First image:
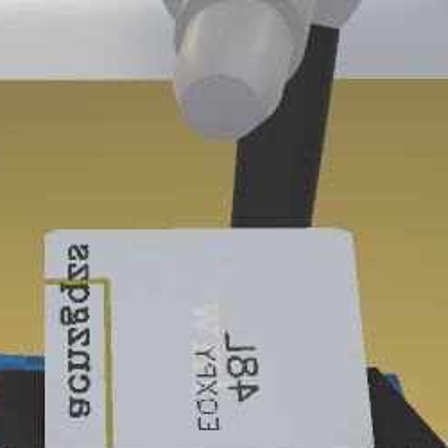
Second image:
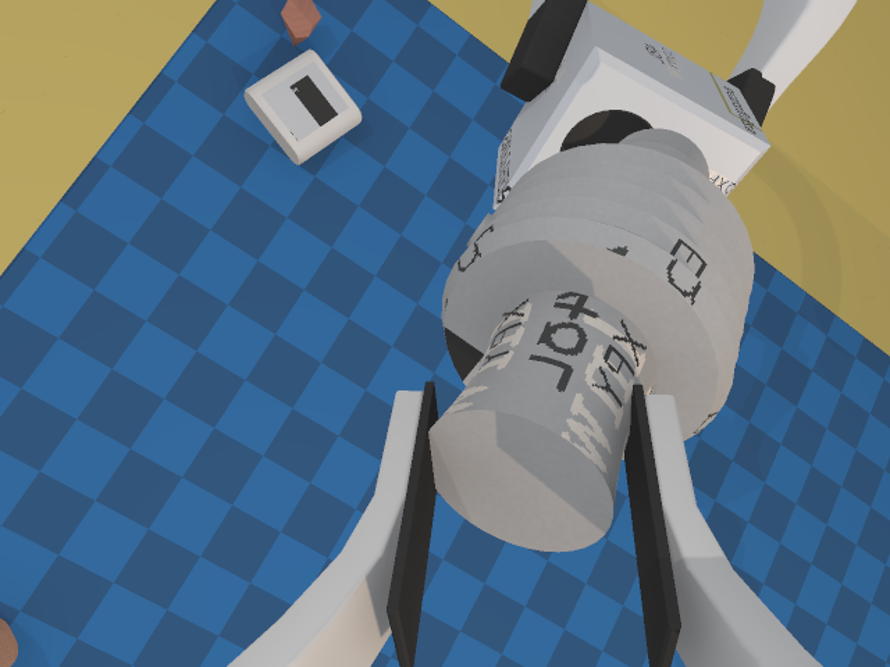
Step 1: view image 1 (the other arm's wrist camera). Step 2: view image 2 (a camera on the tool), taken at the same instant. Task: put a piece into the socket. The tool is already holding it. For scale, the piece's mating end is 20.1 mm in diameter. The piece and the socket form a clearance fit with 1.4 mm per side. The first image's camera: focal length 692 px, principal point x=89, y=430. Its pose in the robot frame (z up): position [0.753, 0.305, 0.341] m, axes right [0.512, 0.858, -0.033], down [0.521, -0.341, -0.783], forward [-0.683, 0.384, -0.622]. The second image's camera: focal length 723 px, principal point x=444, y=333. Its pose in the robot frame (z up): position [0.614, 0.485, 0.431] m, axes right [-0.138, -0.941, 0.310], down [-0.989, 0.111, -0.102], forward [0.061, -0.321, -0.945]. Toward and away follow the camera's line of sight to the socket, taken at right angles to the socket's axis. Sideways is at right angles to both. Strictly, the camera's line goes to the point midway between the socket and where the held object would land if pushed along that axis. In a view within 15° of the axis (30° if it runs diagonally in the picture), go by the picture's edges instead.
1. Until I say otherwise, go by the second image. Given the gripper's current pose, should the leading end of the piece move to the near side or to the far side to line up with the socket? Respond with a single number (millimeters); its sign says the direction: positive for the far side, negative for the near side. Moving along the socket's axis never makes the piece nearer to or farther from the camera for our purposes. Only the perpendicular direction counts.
8.5
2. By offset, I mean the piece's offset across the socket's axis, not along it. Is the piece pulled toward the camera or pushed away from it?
pulled
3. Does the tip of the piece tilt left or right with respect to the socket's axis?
right
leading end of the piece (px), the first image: x=220, y=109
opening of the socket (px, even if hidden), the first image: x=219, y=277
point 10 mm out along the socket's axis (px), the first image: x=217, y=228
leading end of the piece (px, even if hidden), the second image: x=661, y=164
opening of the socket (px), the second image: x=609, y=157
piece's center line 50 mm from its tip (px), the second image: x=597, y=302
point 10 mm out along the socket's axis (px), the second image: x=612, y=177
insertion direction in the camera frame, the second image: [0.10, -0.64, 0.76]
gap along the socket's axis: 26.0 mm
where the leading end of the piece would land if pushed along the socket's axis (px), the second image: x=646, y=112
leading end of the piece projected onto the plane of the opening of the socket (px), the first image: x=228, y=242
